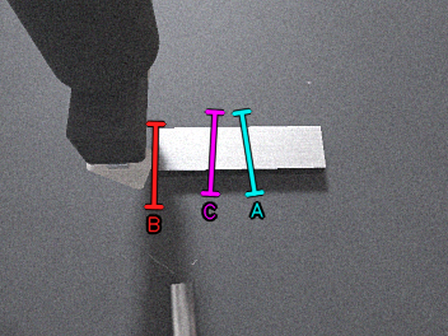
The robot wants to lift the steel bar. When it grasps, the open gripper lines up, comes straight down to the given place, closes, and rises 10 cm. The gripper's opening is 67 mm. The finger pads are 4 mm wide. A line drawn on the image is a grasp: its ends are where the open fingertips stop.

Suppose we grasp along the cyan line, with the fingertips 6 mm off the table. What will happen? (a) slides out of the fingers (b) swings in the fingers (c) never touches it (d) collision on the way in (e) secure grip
e
